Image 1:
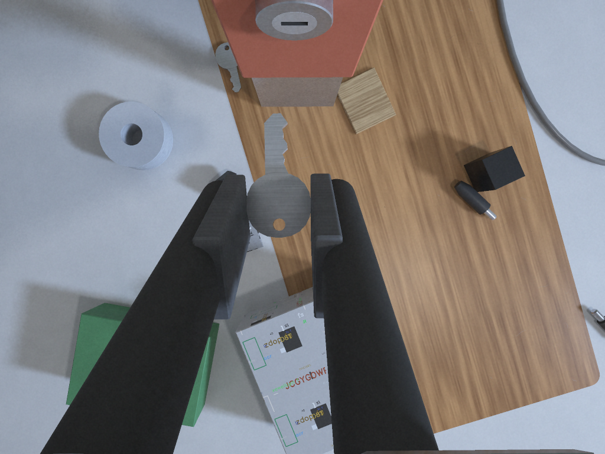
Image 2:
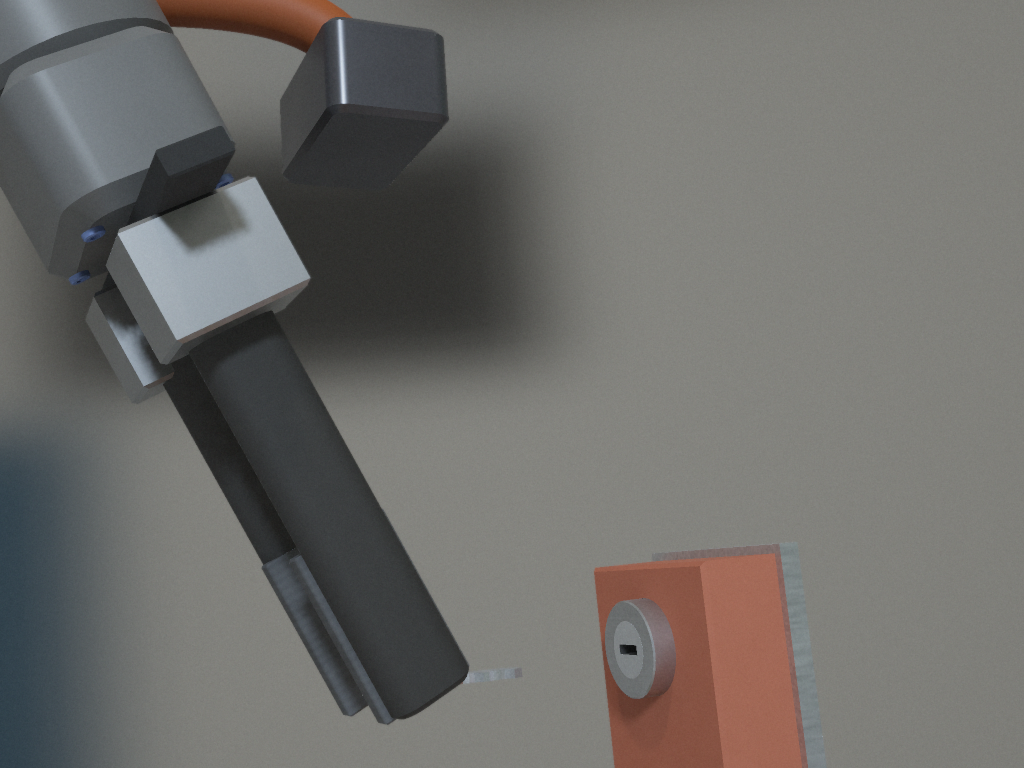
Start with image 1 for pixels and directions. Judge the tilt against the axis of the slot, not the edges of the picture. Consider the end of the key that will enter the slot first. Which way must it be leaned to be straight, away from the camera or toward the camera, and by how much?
Toward the camera, 1.7°
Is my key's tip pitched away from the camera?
Yes.
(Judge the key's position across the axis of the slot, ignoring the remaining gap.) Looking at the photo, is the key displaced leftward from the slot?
Yes
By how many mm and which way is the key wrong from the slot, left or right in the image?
6 mm left
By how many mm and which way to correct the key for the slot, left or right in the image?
6 mm right
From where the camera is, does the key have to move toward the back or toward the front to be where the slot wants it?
front
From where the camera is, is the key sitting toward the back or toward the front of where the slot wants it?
back
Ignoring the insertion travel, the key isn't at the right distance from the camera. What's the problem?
It's too far from the camera.
